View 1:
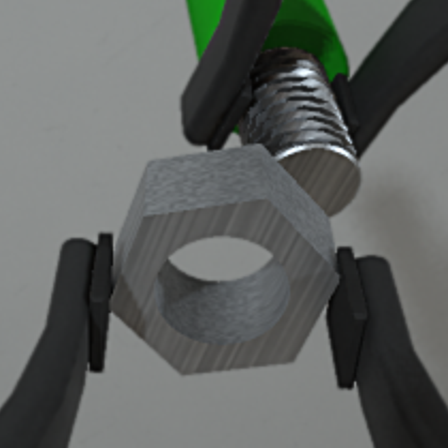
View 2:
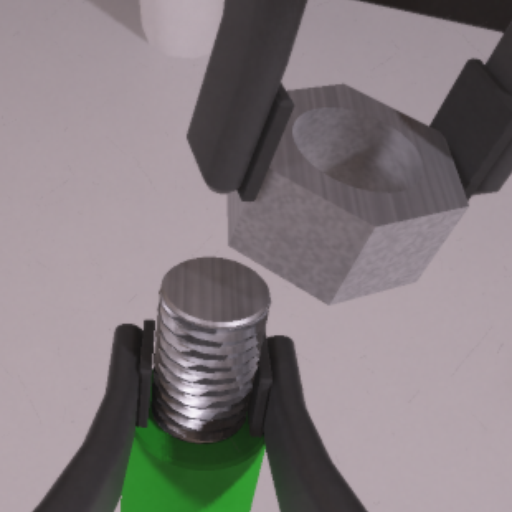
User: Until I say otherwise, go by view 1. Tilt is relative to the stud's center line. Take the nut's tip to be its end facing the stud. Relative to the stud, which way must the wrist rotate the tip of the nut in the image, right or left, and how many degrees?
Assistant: Left, 4 degrees
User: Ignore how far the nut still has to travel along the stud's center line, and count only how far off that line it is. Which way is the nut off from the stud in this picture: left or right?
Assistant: left
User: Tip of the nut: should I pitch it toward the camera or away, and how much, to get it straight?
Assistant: Toward, 11°
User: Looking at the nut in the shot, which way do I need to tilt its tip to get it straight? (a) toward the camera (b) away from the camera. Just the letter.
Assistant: a
